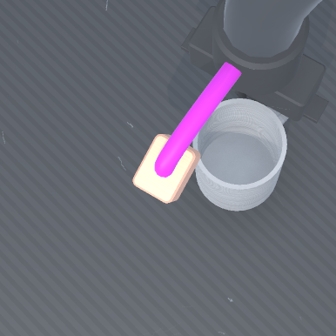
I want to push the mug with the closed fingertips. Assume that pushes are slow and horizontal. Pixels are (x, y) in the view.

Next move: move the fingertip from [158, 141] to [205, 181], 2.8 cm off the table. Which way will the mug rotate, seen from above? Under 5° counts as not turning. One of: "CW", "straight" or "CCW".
CCW
